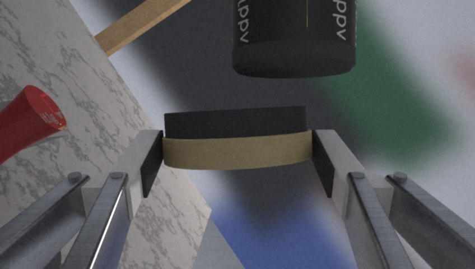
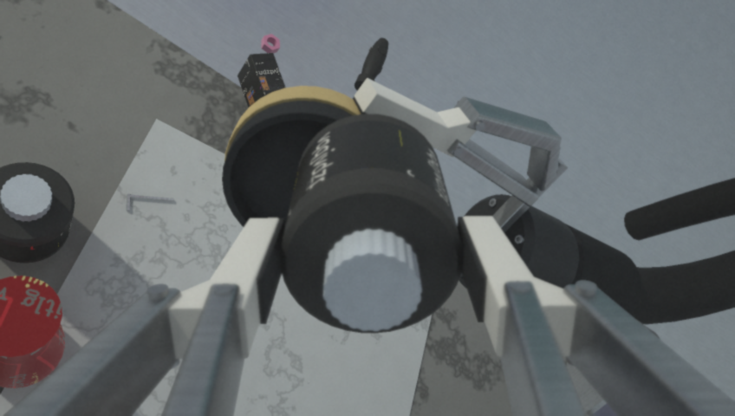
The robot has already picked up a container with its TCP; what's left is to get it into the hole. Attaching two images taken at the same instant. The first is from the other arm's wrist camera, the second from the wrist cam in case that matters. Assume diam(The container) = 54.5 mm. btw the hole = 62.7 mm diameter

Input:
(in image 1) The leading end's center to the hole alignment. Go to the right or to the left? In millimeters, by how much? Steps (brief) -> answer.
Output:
Leading end at (292, 72), hole at (235, 109)
Gap along the axis ≈ 15.6 mm
Pushed straight in, it lands at (294, 106)
Its miss has a component of 58.4 px to the right
Scale that way ≈ 2.12 px/mm
Offset = 58.4 / 2.12 = 27.5 mm
=> Left, 27.5 mm
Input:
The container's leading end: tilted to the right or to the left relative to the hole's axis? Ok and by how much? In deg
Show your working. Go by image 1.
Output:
Leading end at (292, 72)
30 mm back along its center line: (292, 4)
If it were straight, that would be at (289, 4)
The difference has a component of 3.3 px to the right
At about 2.25 px/mm, that's 3.3 / 2.25 = 1.5 mm
Its back end leans asin(1.5 / 30) = 3° that way, so its leading end points to the left
=> Left, 3°
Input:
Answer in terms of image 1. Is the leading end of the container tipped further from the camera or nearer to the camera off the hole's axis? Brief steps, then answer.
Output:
Leading end at (292, 72)
30 mm back along its center line: (292, 4)
If it were straight, that would be at (289, 4)
The difference has a component of 0.5 px further from the camera
At about 0.67 px/mm, that's 0.5 / 0.67 = 0.7 mm
Its back end leans asin(0.7 / 30) = 1° that way, so its leading end points nearer to the camera
=> Nearer
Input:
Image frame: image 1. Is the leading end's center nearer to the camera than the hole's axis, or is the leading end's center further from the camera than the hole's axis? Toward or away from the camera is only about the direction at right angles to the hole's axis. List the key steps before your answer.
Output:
Image 1: leading end at (292, 72), hole at (235, 109)
Image 2: leading end at (369, 179), hole at (305, 188)
Let g be the gap along the axis, d the offset away from image 1's camera, and s the offset to the right in image 1
s ≈ 27.6 mm
In image 1 it looks 15.7 mm out along the axis: 1.0 g - 0.01 d = 15.7
In image 2 it looks 23.3 mm across the axis (right is positive): -0.88 d + 0.47 s = 23.3
Solving: g = 15.6 mm, d = -11.7 mm
=> Nearer
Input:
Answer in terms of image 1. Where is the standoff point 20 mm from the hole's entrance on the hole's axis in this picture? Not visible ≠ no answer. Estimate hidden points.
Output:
(233, 68)
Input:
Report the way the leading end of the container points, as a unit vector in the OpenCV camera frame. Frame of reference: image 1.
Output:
[0.00, 1.00, 0.03]
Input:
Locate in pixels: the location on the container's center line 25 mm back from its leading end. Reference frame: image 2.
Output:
(370, 212)
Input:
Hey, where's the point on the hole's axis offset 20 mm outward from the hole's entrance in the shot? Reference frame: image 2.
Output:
(300, 215)
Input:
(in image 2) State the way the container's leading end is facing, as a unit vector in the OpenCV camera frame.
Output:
[-0.01, -0.50, 0.87]
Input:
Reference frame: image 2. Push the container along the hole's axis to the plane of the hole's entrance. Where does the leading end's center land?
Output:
(369, 160)
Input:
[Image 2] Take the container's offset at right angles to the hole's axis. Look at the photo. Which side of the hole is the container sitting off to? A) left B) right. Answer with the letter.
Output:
B
